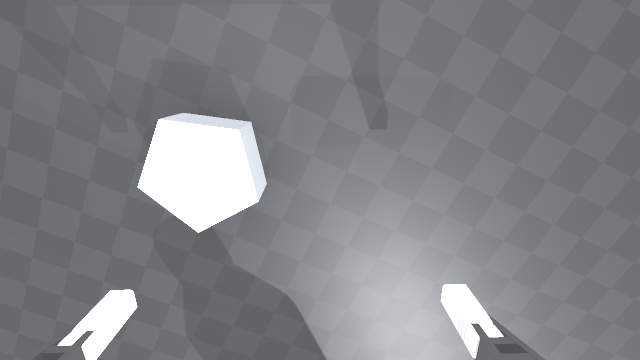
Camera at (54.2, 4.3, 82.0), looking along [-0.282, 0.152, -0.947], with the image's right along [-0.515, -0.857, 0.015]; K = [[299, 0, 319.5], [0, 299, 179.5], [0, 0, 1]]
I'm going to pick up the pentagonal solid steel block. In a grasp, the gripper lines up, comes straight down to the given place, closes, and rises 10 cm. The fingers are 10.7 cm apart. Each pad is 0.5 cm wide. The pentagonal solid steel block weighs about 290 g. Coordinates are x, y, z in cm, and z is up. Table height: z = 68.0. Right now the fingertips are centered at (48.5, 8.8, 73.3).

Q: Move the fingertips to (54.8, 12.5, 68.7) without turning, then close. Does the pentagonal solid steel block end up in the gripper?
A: Yes.

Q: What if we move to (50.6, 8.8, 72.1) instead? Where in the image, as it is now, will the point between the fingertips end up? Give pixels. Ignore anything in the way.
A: (262, 234)

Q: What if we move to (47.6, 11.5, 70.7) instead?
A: (254, 296)

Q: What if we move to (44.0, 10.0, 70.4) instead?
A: (323, 330)

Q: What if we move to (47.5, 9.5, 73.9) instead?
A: (286, 337)
